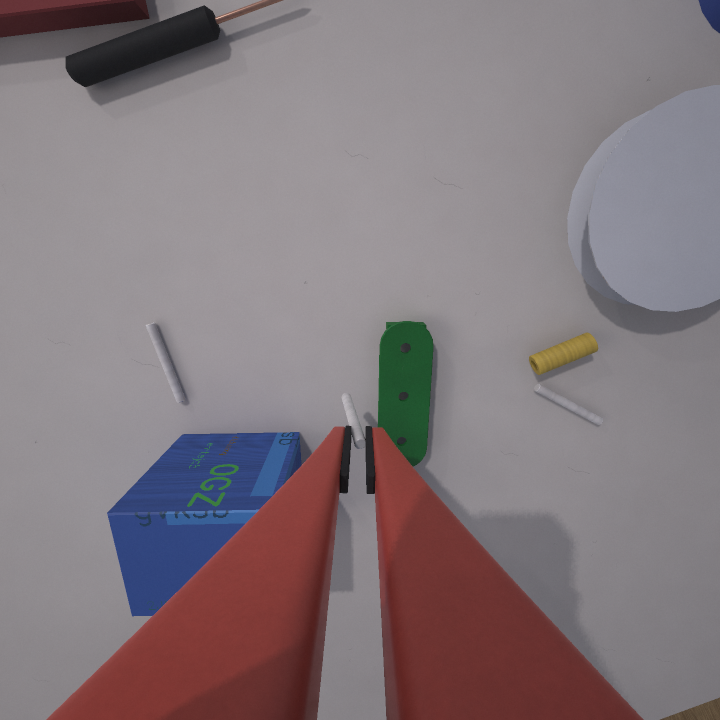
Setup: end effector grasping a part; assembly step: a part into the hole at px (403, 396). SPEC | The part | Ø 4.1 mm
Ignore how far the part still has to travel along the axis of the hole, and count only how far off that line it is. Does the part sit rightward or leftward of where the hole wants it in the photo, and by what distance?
Leftward, 26 mm
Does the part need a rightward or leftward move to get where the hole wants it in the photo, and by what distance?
Rightward, 26 mm
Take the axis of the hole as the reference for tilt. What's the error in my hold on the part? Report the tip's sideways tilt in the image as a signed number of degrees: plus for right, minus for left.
-8°
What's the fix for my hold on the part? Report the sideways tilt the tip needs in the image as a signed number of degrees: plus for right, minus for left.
8°
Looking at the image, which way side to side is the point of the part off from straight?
Left
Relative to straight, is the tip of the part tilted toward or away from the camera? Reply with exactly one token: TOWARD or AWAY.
TOWARD
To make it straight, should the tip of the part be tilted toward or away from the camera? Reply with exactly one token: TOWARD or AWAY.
AWAY
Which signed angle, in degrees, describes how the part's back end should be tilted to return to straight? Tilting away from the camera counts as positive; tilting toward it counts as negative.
-3°
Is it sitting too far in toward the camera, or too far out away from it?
Too far in toward the camera
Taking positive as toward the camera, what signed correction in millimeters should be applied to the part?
-9 mm
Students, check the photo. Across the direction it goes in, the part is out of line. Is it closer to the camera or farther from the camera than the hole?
Closer
